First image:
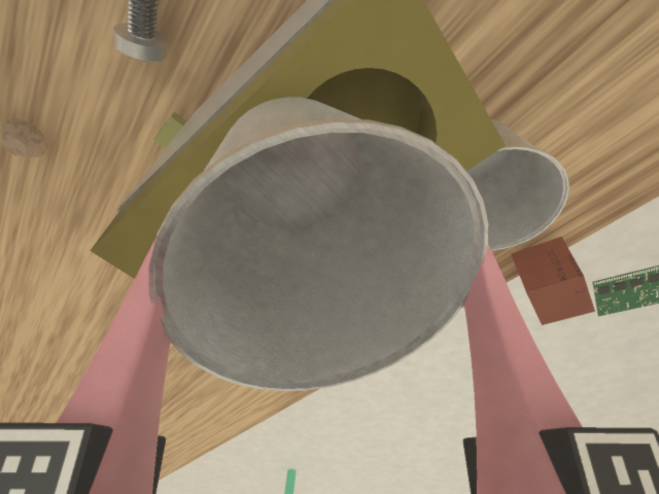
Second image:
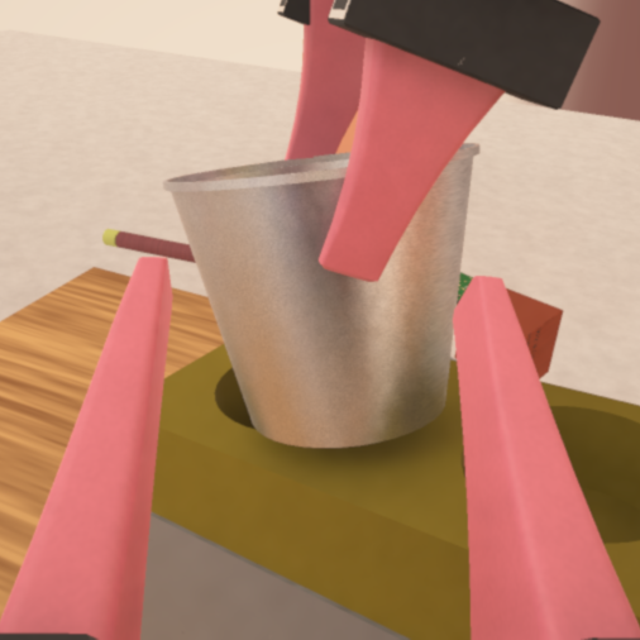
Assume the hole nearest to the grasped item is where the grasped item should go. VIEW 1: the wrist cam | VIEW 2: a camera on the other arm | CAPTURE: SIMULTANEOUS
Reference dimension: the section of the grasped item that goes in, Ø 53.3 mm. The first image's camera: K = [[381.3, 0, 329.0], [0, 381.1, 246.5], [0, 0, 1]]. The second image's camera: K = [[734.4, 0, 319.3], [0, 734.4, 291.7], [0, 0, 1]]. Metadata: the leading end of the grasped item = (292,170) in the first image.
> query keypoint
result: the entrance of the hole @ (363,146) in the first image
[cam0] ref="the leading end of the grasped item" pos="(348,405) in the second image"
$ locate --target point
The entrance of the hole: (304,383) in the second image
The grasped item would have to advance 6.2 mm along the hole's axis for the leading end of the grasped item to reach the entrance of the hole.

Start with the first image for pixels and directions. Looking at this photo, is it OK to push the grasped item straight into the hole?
Not yet. Tilt the grasped item's tail end 9.8° to the left, pivoting on its leading end. Shift the grasped item 27.9 mm to the right and 3.6 mm nearer to the camera. Then guide it straight in.
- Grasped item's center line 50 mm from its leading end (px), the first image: (318,248)
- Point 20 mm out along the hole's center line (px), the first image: (370,169)
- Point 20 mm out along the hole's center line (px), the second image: (299,325)
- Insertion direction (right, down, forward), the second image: [0.07, 0.92, 0.38]
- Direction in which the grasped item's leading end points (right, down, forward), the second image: [0.11, 0.97, 0.22]
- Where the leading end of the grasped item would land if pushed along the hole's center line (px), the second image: (349,424)
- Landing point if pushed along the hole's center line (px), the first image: (292,163)
